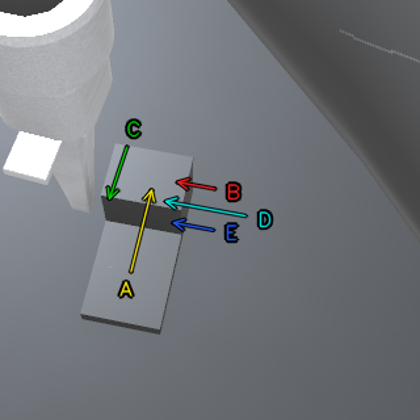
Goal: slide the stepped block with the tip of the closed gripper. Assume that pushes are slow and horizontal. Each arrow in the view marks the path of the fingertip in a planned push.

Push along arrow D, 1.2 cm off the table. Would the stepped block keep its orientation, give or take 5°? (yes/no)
no
